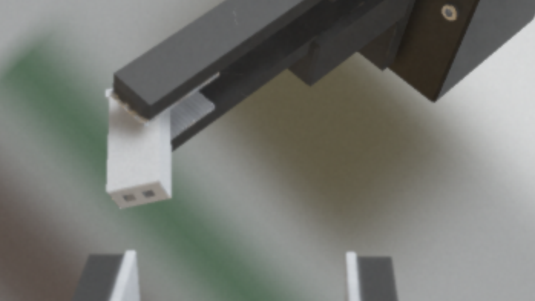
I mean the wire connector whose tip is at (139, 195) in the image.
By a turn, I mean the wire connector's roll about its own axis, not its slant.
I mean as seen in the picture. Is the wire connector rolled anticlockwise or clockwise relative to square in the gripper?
Anticlockwise

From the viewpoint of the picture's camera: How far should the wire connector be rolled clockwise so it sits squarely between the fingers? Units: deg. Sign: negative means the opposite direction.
24

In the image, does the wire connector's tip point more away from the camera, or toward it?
Toward
